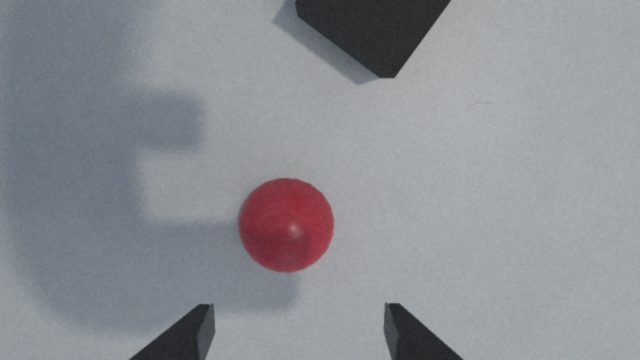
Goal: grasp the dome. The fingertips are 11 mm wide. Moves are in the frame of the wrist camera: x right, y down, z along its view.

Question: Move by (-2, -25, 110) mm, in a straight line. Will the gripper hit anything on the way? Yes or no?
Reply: Yes

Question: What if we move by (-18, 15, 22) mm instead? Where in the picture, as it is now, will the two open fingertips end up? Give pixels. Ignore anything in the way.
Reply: (182, 339) and (329, 337)

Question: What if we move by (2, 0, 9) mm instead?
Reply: (228, 309) and (386, 308)

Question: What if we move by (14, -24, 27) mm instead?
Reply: (266, 234) and (408, 233)

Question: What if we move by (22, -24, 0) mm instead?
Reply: (280, 245) and (449, 245)

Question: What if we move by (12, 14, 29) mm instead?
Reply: (263, 329) and (403, 328)

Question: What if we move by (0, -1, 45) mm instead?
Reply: (240, 282) and (368, 282)
